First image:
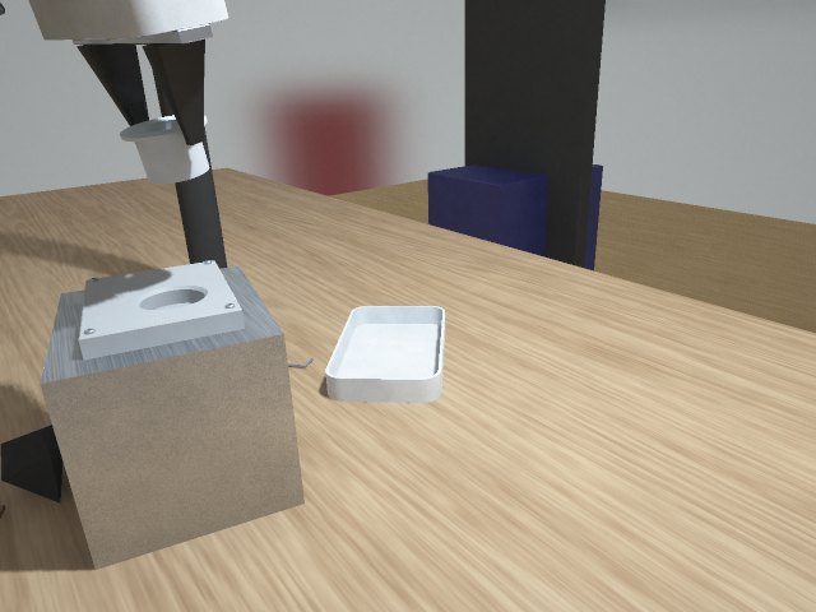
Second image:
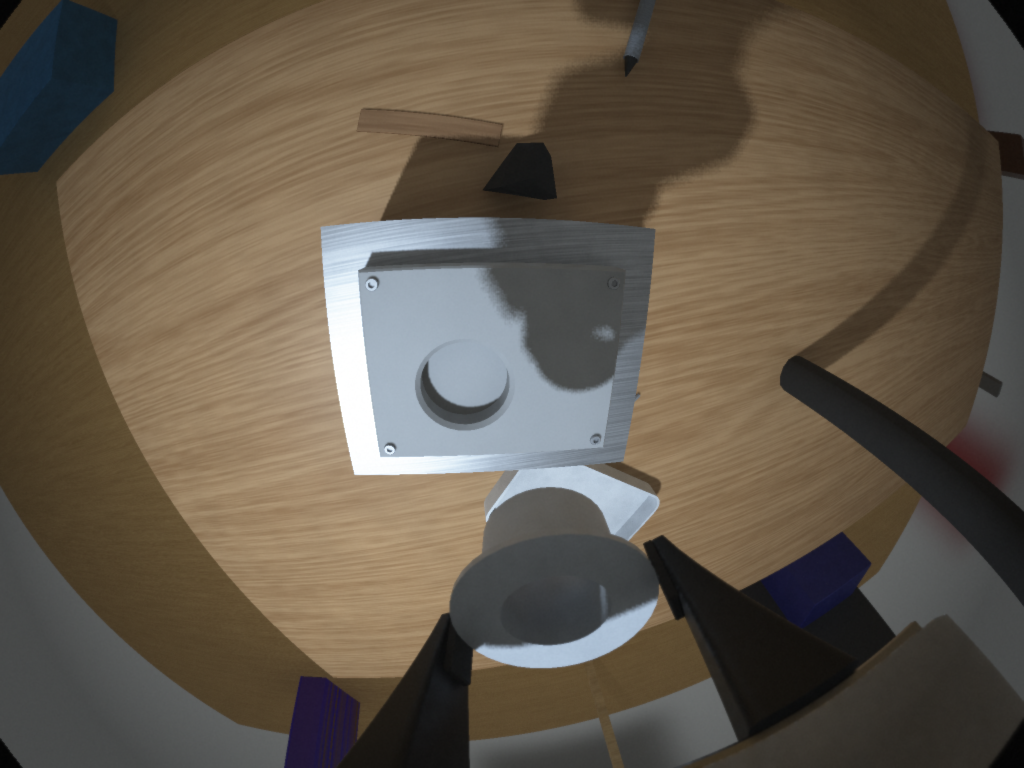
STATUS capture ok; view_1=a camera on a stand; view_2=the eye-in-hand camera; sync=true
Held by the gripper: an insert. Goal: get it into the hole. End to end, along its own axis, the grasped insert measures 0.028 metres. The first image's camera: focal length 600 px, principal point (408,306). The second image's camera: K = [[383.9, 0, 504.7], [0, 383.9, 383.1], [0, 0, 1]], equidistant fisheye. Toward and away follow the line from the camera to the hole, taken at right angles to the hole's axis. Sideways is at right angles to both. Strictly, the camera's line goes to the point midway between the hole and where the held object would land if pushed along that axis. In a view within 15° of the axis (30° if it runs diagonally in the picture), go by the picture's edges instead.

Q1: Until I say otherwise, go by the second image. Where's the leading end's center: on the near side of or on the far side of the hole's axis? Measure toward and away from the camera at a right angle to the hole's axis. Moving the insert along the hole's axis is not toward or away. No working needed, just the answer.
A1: Far side
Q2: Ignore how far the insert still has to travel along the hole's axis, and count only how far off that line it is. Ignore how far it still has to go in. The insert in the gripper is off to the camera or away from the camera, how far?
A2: Away from the camera, 20.1 mm.
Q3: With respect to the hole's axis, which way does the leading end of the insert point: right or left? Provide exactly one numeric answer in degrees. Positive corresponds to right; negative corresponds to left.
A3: +5
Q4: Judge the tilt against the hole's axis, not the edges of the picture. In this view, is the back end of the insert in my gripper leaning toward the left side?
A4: Yes
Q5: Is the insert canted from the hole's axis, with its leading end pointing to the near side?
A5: No
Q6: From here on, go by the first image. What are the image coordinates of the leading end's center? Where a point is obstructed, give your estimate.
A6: (179,173)
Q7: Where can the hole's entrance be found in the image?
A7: (172,297)
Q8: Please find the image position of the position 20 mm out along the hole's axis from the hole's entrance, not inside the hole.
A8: (165,264)
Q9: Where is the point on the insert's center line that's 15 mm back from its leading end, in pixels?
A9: (171,148)
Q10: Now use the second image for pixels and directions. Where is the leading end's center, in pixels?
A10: (545,539)
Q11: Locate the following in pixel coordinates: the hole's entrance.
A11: (465,387)
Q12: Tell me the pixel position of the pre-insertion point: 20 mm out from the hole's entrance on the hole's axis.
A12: (466,410)
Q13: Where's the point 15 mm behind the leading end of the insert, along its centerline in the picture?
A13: (551,575)
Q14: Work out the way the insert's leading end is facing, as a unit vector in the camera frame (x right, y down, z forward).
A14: [0.00, -0.27, 0.96]
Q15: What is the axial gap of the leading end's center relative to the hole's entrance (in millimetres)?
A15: 68.1
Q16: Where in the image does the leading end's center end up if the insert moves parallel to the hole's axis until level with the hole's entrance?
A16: (513,422)
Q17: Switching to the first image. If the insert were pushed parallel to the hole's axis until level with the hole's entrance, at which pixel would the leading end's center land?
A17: (198,282)
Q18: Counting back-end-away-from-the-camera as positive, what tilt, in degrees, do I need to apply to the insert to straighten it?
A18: 7 degrees
